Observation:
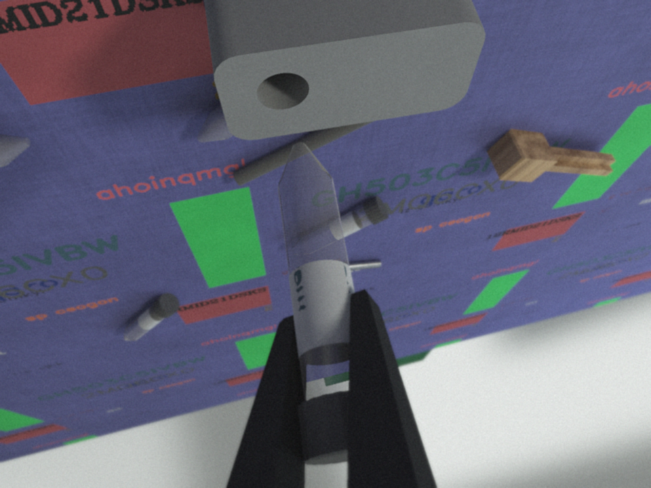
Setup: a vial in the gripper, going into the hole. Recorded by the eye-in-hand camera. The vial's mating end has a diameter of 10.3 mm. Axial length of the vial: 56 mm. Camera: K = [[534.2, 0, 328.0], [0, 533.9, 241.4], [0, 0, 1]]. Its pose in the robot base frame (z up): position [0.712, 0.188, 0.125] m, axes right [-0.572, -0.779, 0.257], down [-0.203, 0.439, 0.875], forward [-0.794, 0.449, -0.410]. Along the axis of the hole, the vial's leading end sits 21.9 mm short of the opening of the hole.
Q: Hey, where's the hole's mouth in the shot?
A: (283, 91)

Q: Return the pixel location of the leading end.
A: (299, 146)

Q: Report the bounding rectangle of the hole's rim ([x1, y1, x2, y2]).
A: [256, 72, 309, 109]

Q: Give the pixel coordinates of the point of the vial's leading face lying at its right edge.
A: (306, 145)

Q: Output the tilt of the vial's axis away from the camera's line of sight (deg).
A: 50 deg

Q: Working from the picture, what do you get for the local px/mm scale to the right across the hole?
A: 4.5

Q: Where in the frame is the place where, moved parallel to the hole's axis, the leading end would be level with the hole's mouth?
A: (282, 61)

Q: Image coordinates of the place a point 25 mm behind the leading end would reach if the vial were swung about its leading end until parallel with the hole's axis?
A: (323, 265)

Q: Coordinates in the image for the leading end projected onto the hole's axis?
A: (299, 173)

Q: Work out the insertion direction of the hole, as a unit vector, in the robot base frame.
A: [-0.04, -0.06, -1.00]

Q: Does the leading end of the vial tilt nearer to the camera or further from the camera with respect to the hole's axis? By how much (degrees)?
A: Further, 5 deg

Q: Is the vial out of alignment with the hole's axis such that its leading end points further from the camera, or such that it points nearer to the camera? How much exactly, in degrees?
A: Further, 5 deg

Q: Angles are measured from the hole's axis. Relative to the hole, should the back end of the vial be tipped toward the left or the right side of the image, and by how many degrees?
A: Toward the right side, 2 degrees

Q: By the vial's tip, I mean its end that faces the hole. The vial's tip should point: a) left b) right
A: a

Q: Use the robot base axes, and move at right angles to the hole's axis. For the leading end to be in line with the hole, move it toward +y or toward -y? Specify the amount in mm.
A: +y, 5.9 mm

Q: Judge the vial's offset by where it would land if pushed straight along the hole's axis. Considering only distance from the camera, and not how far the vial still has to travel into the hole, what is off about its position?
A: It is too close to the camera

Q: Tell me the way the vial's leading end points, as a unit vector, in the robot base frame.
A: [-0.13, -0.04, -0.99]

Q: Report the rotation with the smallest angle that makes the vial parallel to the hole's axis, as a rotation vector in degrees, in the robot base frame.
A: [-1, -5, 0]
